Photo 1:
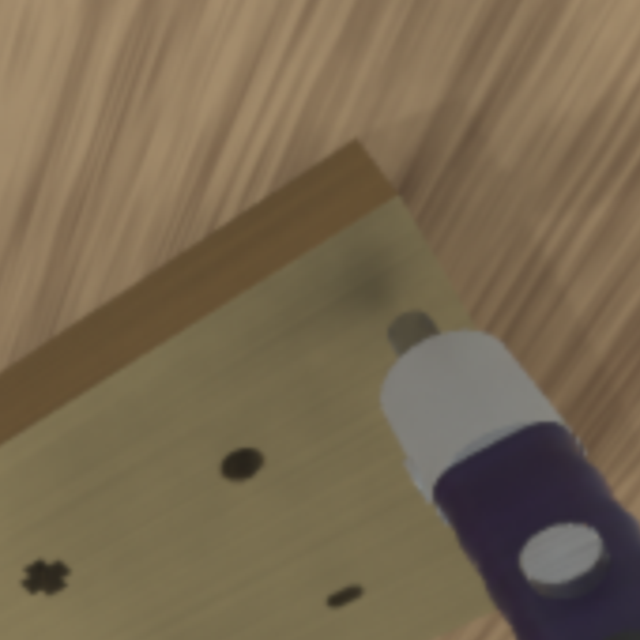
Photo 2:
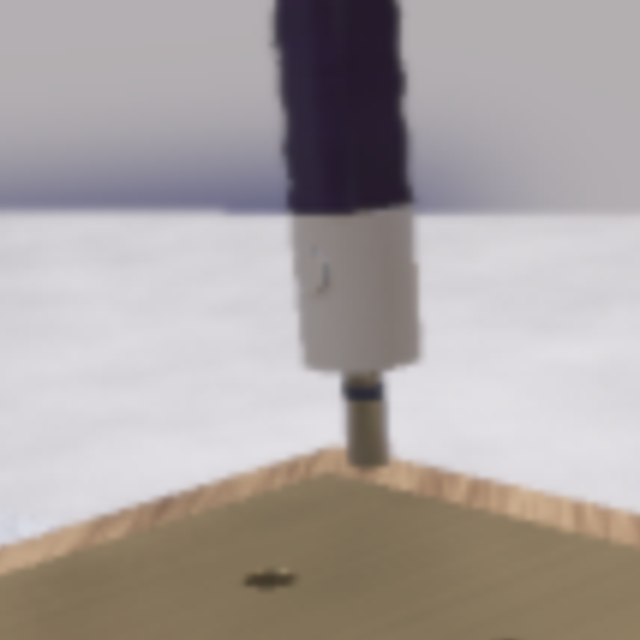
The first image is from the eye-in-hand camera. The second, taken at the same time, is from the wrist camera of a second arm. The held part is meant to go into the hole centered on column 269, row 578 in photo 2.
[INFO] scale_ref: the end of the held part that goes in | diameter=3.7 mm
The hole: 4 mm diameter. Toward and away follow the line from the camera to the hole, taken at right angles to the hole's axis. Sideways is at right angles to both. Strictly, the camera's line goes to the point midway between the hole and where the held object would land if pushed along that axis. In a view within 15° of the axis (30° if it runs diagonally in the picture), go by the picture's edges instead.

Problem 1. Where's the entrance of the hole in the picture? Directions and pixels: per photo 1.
(242, 465)

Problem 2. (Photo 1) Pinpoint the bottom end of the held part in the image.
(408, 329)

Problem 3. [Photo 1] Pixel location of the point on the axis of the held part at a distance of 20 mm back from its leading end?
(499, 466)

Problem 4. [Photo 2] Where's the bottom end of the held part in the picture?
(369, 463)

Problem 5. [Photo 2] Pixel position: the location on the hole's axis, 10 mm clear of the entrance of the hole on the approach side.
(261, 450)

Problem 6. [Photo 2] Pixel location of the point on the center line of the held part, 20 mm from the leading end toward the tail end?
(352, 228)

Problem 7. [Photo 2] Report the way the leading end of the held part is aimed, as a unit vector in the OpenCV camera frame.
[0.09, 0.99, 0.12]

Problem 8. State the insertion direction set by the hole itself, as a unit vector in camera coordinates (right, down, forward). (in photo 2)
[0.07, 0.99, 0.15]

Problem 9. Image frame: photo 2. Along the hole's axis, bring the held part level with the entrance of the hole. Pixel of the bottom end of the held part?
(371, 503)

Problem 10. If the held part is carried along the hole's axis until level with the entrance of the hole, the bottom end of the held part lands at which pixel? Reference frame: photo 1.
(395, 307)

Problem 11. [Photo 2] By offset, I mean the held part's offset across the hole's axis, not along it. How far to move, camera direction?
17.9 mm toward the camera.

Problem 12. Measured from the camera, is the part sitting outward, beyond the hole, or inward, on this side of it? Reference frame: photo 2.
Outward

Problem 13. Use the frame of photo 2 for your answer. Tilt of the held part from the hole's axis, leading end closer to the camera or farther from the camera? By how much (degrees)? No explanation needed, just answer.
1 deg closer

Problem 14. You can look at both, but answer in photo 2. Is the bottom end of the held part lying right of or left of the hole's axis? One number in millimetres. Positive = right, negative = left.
8.4

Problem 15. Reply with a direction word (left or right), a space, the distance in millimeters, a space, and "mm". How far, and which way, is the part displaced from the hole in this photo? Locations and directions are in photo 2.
right 8.4 mm
